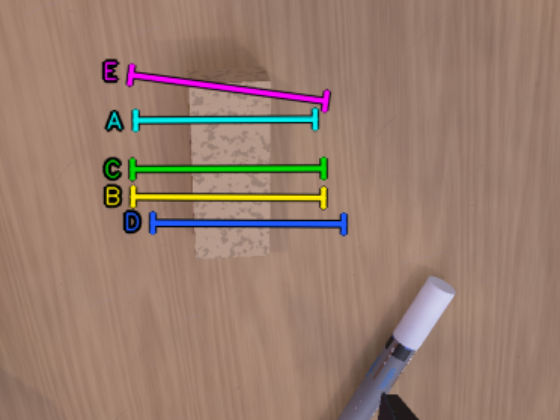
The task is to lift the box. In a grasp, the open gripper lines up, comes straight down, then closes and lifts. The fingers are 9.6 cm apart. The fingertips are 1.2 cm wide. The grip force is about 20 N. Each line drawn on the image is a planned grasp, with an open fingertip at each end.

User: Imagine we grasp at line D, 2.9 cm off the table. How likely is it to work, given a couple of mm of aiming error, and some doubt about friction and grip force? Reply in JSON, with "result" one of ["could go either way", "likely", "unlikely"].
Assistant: {"result": "unlikely"}
